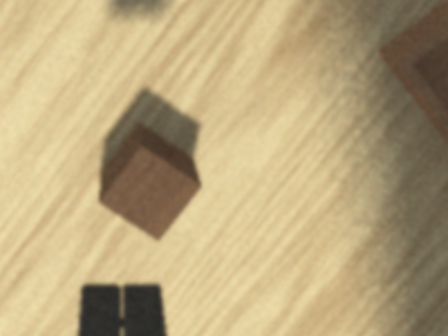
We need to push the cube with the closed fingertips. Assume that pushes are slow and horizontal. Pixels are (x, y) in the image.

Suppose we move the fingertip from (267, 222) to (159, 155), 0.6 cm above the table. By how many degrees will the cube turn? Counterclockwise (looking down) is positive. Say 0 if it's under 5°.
45

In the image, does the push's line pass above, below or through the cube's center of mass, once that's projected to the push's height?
Above it

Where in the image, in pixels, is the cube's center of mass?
(148, 179)
